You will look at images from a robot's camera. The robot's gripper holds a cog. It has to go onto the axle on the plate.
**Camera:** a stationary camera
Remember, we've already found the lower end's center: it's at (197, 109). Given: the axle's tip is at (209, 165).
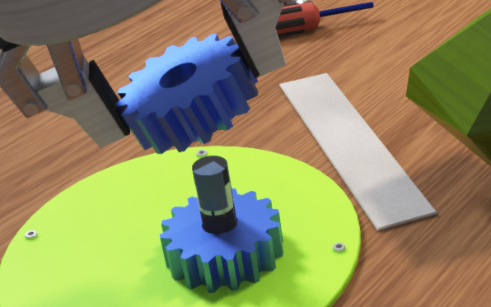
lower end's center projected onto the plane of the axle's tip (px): (208, 174)
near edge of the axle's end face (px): (211, 174)
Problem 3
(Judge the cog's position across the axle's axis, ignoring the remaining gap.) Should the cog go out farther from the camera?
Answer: Yes
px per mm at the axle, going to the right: 2.8
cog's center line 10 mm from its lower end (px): (184, 86)
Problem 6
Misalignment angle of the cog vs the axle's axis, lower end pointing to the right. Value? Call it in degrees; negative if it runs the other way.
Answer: 17
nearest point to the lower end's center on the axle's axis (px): (198, 100)
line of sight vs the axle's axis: 57 degrees
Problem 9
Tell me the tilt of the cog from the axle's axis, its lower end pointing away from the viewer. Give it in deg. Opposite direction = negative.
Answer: 1
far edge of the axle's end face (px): (207, 155)
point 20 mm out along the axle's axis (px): (201, 118)
